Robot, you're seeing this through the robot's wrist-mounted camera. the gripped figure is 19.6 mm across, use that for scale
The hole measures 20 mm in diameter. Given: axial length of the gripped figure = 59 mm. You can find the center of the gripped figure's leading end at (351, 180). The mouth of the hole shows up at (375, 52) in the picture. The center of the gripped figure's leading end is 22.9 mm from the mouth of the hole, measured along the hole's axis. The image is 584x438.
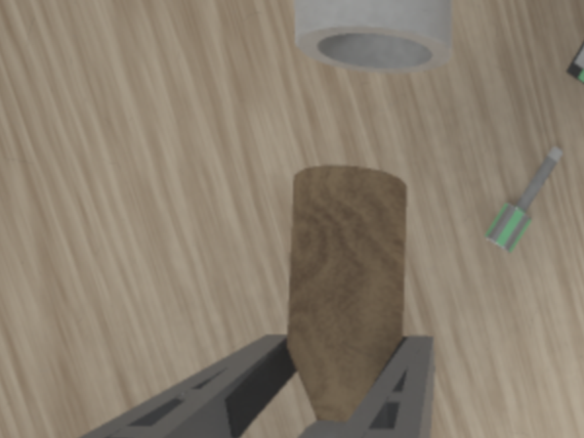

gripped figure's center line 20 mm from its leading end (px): (347, 291)
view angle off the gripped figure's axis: 75°
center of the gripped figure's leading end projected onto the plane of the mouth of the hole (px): (349, 50)
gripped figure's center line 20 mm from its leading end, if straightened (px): (353, 292)

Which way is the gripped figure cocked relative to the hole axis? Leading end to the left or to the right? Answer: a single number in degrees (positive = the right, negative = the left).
2

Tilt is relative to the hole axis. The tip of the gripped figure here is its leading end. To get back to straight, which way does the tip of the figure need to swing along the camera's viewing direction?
Toward the camera
